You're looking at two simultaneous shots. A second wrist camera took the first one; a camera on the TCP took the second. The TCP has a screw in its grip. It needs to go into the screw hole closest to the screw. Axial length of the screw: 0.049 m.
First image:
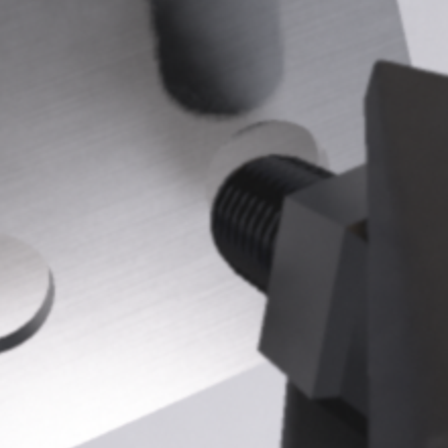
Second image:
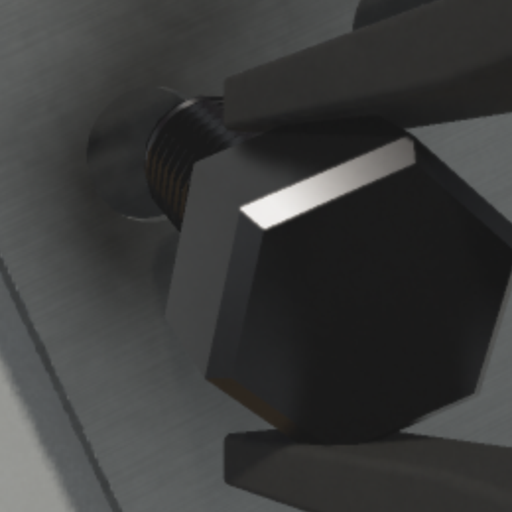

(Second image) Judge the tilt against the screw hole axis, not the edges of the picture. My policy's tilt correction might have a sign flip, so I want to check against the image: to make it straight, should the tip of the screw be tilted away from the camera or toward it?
The tip should be tilted away from the camera.

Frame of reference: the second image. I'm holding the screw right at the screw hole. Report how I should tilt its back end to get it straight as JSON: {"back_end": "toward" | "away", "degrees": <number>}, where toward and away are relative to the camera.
{"back_end": "toward", "degrees": 2}

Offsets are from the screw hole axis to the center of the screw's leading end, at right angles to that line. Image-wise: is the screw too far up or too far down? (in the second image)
Too far up

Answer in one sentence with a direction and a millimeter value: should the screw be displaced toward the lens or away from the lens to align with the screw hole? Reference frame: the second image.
It should be displaced 4 mm toward the lens.

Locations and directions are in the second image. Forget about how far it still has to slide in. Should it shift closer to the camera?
Yes

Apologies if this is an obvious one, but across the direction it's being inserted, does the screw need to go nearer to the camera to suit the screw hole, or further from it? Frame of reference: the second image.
nearer

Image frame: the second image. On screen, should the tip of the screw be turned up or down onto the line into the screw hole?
down

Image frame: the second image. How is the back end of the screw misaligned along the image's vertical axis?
Tilted down

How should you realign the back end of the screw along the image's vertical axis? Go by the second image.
Tilt it up
